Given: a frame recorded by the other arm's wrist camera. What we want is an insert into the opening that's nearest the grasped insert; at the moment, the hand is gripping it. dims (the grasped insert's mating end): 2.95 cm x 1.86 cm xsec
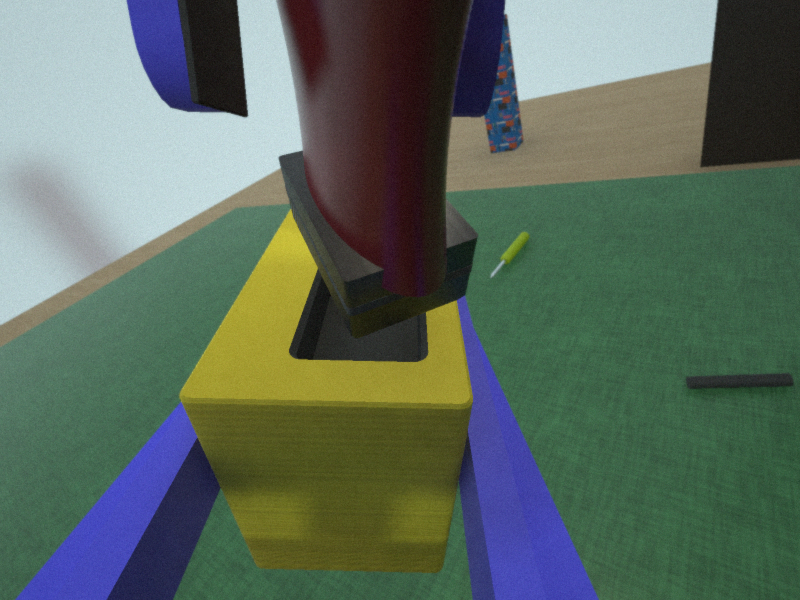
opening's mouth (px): (366, 298)
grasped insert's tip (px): (372, 257)
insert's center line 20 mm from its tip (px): (365, 147)
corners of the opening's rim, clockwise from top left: (326, 256), (418, 258), (422, 357), (293, 354)
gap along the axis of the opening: 10 mm
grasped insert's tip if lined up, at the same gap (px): (364, 252)
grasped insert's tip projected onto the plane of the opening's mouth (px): (374, 303)

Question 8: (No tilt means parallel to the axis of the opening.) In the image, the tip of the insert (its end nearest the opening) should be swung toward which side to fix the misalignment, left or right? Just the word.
left

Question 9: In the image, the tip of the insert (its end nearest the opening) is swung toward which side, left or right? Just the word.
right

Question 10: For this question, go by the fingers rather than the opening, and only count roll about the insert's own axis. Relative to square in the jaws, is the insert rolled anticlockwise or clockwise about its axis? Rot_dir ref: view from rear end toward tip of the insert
anticlockwise

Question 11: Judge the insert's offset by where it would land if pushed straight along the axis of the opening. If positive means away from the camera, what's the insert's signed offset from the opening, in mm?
-2 mm

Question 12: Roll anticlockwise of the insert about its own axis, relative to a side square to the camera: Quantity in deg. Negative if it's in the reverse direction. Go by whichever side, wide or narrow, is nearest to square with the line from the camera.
21

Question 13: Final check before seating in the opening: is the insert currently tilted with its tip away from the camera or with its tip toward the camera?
It is tilted with its tip 15° away from the camera.

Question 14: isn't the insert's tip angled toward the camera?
no

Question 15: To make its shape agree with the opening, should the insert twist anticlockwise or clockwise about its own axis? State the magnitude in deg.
clockwise, 27°

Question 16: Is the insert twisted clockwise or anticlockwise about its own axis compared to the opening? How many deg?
anticlockwise, 27°

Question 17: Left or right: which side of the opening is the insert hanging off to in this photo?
right
